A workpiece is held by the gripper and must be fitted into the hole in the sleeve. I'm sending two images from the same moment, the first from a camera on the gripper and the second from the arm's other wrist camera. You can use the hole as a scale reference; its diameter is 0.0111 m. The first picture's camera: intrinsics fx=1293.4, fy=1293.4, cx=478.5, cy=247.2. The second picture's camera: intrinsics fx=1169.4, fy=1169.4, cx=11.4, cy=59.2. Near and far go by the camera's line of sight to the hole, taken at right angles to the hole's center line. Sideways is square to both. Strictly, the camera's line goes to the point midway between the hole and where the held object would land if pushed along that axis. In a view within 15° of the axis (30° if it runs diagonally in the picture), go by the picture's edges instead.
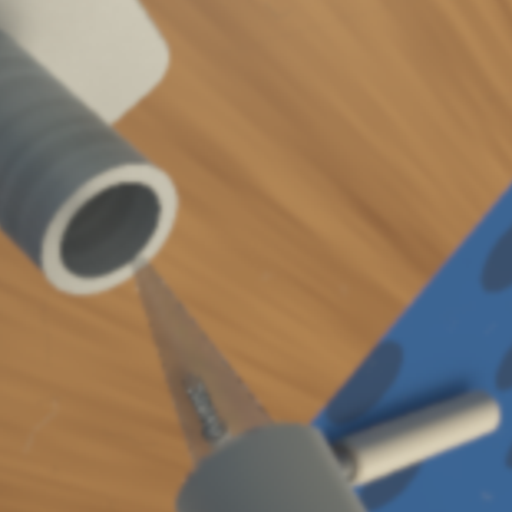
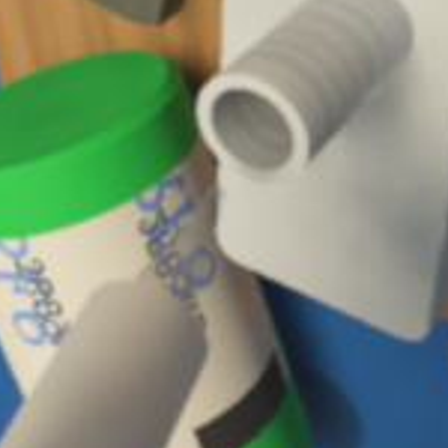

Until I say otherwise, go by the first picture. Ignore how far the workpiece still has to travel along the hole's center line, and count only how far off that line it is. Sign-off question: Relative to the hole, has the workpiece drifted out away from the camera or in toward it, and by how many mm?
In toward the camera, 3.7 mm
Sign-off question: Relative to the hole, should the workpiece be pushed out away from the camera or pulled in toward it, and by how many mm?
Out away from the camera, 3.7 mm
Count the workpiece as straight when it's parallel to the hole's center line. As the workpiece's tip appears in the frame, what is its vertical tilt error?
Tip tilted up
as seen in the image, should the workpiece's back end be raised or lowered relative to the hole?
it should be raised.
